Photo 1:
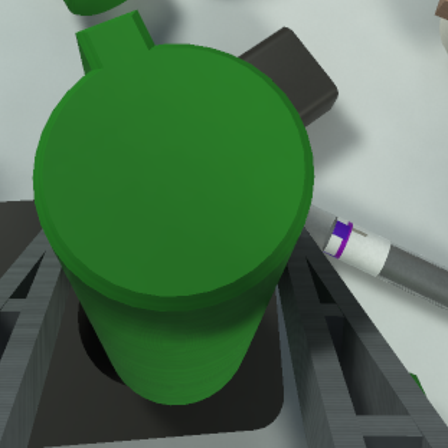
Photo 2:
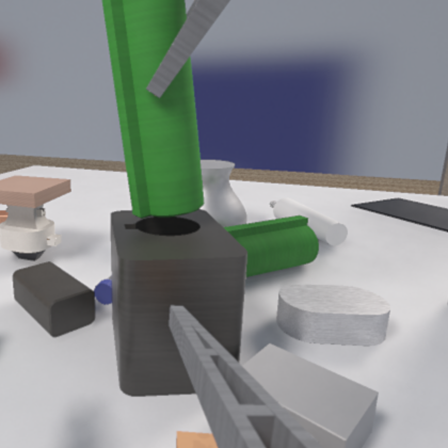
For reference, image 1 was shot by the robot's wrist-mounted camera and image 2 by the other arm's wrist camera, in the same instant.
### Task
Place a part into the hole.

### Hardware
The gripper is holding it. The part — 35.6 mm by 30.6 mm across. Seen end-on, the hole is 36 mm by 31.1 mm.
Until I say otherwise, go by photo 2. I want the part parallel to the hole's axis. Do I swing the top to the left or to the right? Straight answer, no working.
right
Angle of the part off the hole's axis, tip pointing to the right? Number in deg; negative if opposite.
8
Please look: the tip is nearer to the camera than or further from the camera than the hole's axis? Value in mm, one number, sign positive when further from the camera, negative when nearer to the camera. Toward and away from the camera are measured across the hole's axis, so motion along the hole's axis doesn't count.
7.1
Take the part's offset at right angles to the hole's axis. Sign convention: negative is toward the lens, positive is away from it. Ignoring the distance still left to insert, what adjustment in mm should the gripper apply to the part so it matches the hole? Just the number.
-7.1
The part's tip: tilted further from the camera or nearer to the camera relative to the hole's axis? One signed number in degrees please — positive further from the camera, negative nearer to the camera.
1
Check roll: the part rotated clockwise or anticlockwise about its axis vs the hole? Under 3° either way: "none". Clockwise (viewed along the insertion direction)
anticlockwise
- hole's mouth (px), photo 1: [148, 312]
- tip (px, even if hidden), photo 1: [177, 327]
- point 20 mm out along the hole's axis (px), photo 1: [144, 306]
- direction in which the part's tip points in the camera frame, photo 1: [-0.06, 0.51, 0.86]
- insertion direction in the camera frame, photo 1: [-0.07, 0.39, 0.92]
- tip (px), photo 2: [172, 207]
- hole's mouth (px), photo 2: [167, 225]
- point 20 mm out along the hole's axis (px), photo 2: [168, 184]
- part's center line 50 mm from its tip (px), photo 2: [160, 104]
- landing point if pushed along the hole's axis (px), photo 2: [172, 221]
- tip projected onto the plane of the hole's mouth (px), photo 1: [178, 328]
